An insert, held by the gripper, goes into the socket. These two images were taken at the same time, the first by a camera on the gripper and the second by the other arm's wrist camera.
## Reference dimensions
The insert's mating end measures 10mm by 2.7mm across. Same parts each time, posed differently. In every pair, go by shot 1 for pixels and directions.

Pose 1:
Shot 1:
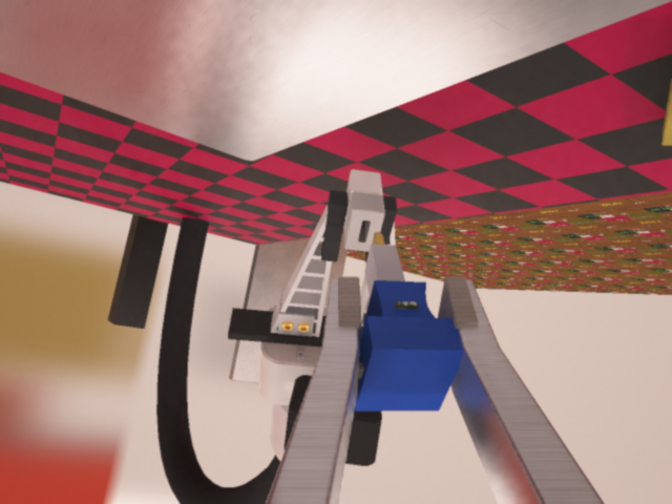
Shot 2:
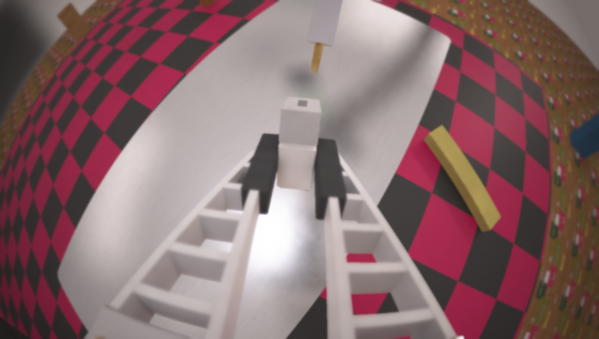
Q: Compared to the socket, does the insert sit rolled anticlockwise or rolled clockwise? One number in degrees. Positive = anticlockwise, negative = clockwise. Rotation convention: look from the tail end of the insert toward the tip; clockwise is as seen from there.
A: +1
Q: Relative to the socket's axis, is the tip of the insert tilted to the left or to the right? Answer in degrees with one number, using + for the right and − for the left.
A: -5
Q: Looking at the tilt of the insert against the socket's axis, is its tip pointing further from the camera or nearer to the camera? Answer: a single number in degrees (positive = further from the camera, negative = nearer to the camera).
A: -1
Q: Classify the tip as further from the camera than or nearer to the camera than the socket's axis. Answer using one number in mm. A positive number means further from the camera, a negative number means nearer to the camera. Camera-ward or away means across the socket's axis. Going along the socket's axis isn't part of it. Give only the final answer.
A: -4.2
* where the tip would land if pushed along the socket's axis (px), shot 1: [373, 221]
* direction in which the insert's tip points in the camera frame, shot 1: [-0.09, -0.65, 0.76]
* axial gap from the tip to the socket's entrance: 10.6 mm

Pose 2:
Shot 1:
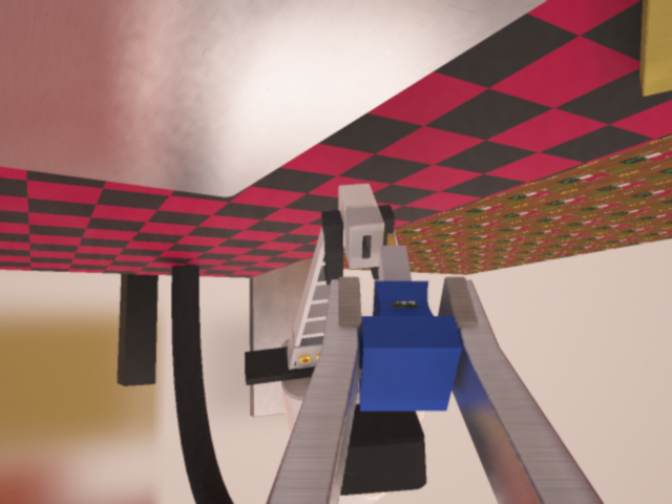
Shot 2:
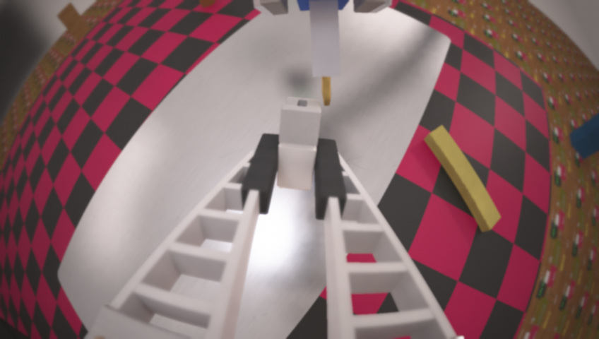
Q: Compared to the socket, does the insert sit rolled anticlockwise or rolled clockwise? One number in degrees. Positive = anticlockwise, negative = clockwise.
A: 0
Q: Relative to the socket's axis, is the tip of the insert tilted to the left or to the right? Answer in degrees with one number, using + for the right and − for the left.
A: +8
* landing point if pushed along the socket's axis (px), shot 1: [389, 240]
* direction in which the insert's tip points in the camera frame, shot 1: [0.00, -0.64, 0.77]
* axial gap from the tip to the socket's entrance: 0.4 mm

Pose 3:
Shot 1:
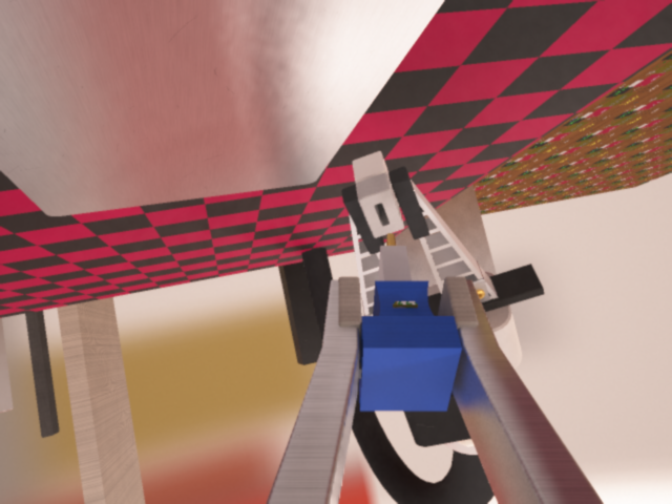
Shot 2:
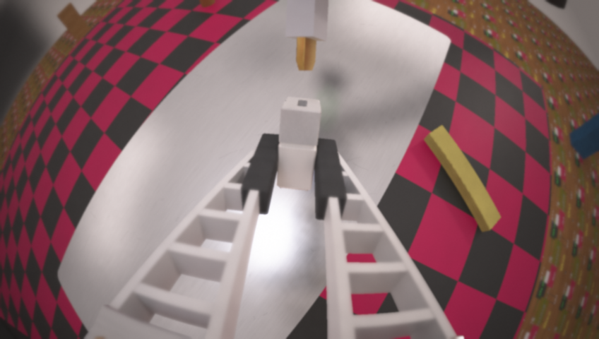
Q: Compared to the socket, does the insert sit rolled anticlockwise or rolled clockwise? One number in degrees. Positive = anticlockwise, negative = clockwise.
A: -21
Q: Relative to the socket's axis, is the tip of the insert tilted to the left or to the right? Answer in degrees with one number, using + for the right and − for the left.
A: +3
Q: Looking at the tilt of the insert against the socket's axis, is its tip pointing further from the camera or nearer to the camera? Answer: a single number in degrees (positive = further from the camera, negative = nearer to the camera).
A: +1
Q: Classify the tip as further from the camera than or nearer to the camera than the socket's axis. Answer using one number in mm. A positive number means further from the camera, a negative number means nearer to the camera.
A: +3.6
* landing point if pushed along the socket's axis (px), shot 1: [385, 222]
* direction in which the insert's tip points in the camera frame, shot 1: [0.00, -0.64, 0.77]
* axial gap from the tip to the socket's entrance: 11.3 mm

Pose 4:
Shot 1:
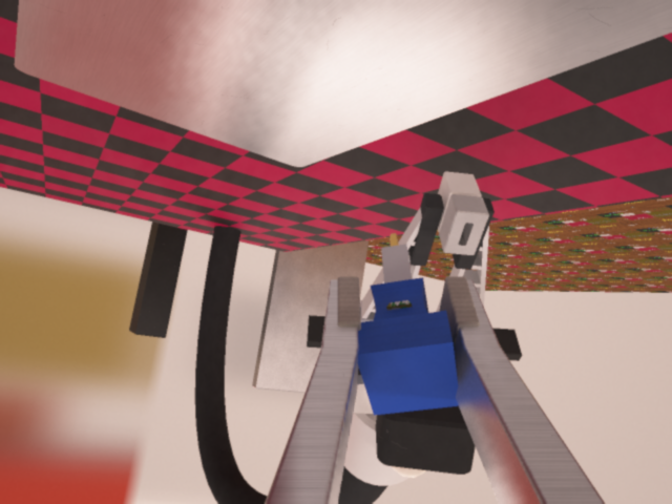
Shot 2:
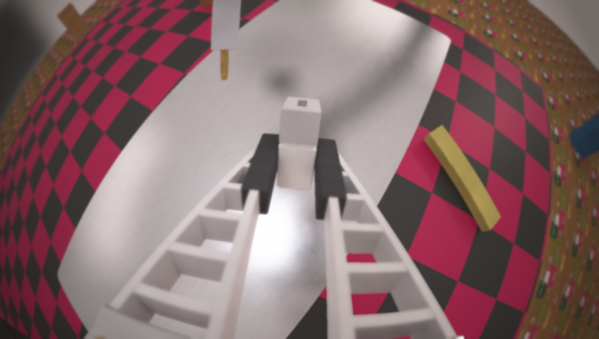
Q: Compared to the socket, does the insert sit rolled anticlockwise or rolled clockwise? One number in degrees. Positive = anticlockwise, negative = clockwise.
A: +19
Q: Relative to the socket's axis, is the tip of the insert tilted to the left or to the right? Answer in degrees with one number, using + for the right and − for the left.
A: +1
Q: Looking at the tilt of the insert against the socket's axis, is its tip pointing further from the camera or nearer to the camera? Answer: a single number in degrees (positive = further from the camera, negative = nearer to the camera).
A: 0
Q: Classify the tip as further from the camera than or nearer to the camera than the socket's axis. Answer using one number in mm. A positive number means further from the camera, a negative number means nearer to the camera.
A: -9.7
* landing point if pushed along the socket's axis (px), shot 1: [393, 229]
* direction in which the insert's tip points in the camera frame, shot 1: [0.02, -0.63, 0.77]
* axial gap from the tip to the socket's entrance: 6.9 mm

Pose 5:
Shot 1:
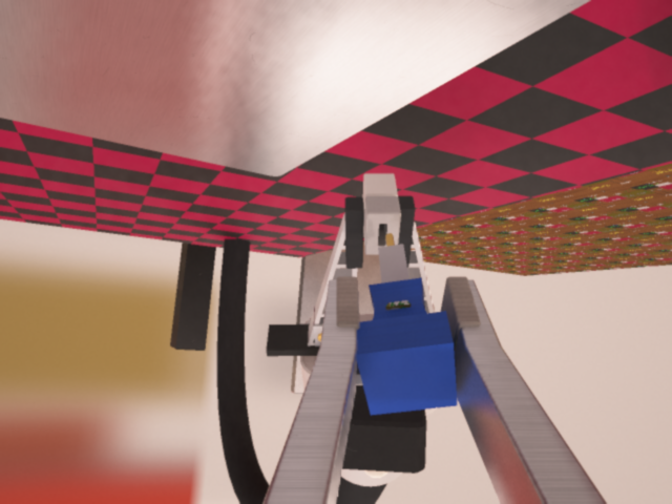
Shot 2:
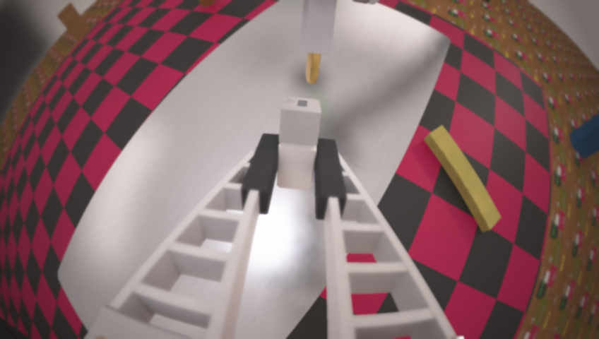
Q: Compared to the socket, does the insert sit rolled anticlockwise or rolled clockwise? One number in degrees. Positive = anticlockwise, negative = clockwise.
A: +11
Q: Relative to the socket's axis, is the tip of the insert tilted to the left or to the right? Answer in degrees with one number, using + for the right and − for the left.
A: 0
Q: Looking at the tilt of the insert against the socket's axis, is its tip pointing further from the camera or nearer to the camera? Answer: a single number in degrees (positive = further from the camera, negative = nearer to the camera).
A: 0
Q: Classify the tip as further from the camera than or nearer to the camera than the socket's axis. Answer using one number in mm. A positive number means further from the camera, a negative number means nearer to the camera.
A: -2.3
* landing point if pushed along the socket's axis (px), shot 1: [388, 229]
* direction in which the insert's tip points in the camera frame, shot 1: [0.00, -0.64, 0.77]
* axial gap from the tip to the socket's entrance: 7.0 mm

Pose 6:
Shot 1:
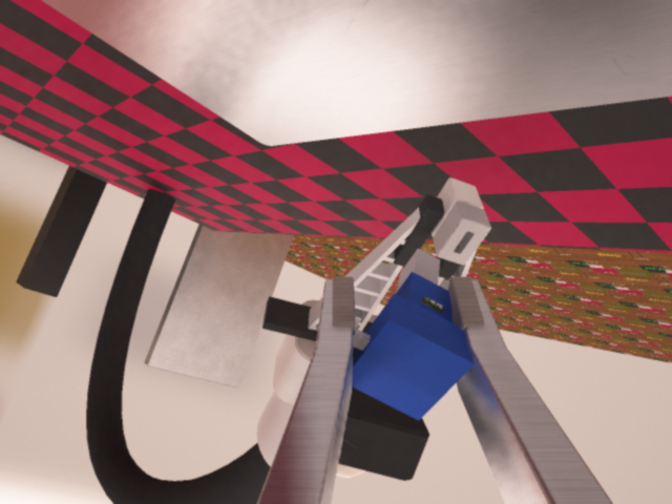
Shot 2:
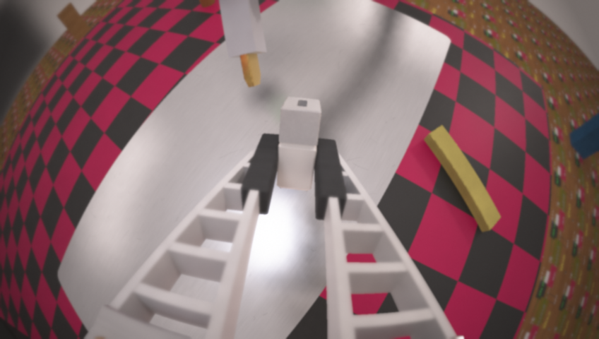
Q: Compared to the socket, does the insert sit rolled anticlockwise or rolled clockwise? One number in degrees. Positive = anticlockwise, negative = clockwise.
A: -3
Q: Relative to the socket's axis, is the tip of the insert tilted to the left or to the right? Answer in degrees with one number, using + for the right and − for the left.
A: +10
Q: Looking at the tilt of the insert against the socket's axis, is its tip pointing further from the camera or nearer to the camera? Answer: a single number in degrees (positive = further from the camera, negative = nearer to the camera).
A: +10
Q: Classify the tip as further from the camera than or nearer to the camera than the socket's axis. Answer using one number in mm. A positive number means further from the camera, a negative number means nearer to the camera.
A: -5.8
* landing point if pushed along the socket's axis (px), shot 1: [419, 241]
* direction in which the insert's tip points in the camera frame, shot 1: [0.21, -0.54, 0.82]
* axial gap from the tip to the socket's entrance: 5.5 mm
